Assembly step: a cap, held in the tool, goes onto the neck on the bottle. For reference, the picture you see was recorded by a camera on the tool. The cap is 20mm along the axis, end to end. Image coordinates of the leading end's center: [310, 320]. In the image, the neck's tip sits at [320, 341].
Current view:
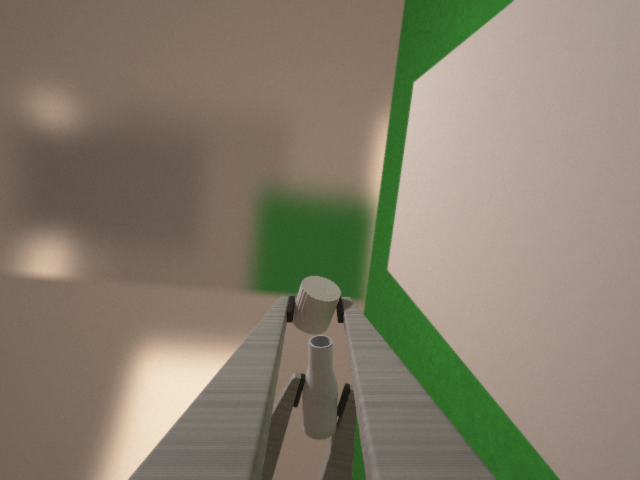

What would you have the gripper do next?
Tilt the cap's rear end 15° left and 13° farther from the camera, pivoting on its leading end. Shift the cap 5 mm right and 6 mm farther from the camera. Then guide it straight on.
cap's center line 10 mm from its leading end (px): [315, 304]
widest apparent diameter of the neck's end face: 25 px
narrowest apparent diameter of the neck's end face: 13 px
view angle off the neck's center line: 59°
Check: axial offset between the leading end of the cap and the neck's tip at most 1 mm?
no
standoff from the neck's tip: 15 mm
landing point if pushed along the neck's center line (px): [309, 347]
